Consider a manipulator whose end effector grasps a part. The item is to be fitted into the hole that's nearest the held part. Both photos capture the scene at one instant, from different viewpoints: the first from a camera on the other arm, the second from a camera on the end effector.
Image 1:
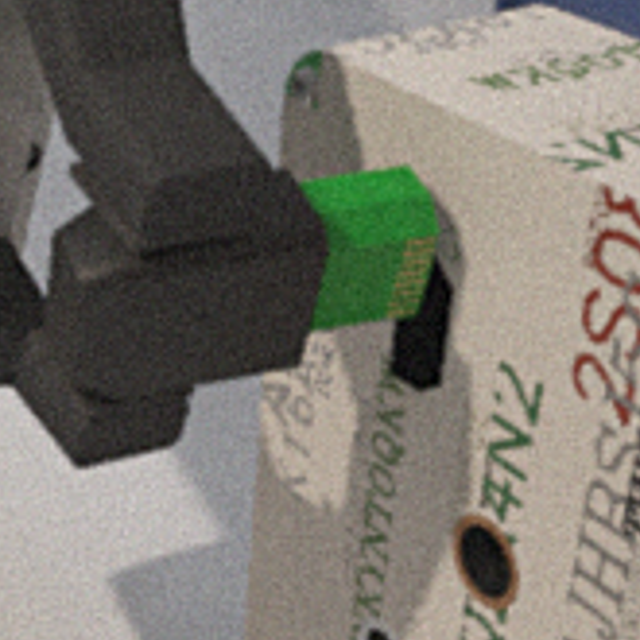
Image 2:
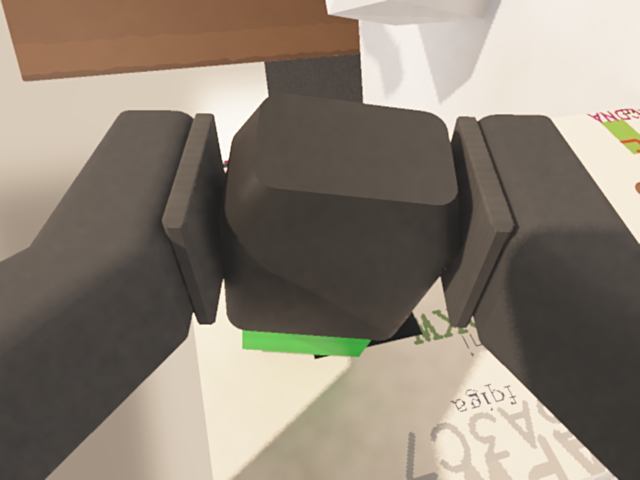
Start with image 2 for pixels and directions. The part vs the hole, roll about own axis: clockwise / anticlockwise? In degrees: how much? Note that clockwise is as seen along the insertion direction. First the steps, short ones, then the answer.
Across its tip, its midline runs from [245, 321] to [358, 329]
Matched to the hole, that would run from [246, 337] to [355, 314]
So it's rolled about 16° clockwise
So: 16° clockwise
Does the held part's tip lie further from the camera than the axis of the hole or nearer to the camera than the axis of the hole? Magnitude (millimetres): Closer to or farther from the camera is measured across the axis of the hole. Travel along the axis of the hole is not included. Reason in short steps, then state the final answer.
Image 2: tip at [302, 325], hole at [360, 320]
Image 1: tip at [411, 248], hole at [421, 321]
Let g be the gap along the axis, d the offset away from image 2's camera, and s the offset to the right in image 2
s ≈ -9.3 mm
In image 2 it looks -3.3 mm out along the axis: 0.52 g + 0.85 d + 0.09 s = -3.3
In image 1 it looks -1.1 mm out along the axis: 0.82 g - 0.29 d + 0.49 s = -1.1
Solving: g = 2.6 mm, d = -4.5 mm
So: 4.5 mm nearer
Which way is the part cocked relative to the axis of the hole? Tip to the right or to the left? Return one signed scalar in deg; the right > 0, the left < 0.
-6
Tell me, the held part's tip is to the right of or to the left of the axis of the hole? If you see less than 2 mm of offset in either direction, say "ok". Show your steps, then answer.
Tip at [302, 325], hole at [360, 320]
Gap along the axis ≈ 2.7 mm
Pushed straight in, it lands at [301, 333]
Its miss has a component of 55.5 px to the left
Scale that way ≈ 5.98 px/mm
Offset = 55.5 / 5.98 = 9.3 mm
So: Left
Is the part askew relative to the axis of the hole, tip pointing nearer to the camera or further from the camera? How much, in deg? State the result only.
8° further
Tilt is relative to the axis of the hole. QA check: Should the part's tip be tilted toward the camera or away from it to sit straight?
The tip should be tilted 8° toward the camera.
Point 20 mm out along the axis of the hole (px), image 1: [278, 357]
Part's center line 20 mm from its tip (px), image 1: [250, 276]
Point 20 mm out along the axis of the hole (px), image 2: [379, 247]
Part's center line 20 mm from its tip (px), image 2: [319, 268]
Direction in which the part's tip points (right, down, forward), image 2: [-0.14, 0.52, 0.84]
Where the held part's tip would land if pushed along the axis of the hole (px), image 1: [430, 244]
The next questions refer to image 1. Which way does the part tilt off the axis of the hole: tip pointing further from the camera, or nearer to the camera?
Nearer
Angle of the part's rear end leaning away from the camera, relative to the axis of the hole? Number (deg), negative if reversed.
+9
